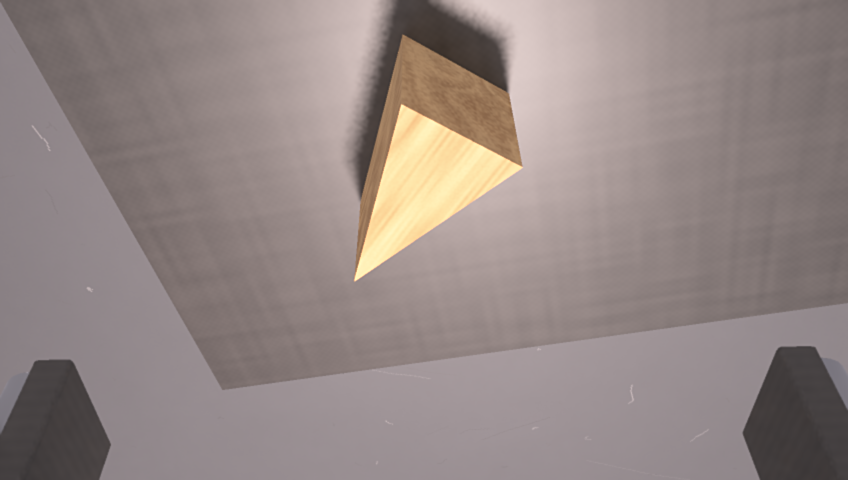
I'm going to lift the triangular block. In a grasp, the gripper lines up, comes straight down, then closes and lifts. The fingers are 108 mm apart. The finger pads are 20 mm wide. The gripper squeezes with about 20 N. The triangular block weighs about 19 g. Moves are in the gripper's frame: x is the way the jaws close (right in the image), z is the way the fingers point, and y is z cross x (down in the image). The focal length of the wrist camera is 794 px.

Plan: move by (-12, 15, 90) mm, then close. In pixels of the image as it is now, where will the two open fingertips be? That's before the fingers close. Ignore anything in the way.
(170, 162) and (584, 154)

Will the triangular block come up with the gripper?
Yes.
